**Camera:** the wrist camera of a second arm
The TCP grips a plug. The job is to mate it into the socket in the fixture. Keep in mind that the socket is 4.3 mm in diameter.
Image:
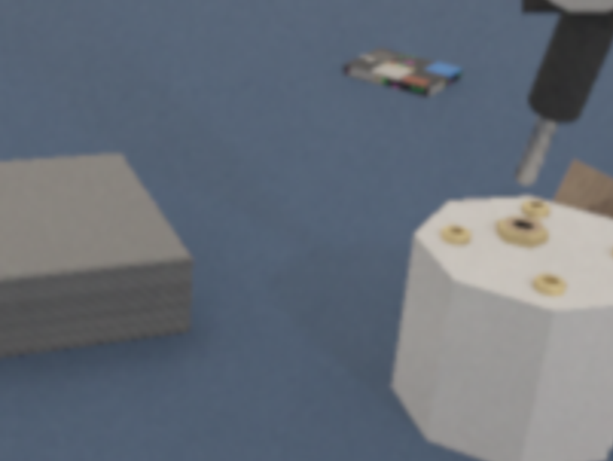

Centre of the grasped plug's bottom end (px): (523, 180)
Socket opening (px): (523, 225)
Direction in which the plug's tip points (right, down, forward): [-0.18, 0.65, 0.73]
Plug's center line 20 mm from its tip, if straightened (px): (543, 77)
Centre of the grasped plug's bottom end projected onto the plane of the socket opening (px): (515, 222)
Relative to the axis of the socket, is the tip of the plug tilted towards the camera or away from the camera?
Away
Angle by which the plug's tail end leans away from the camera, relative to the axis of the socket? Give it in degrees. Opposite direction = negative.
-17
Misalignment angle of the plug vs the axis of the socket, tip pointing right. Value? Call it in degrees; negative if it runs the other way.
-9
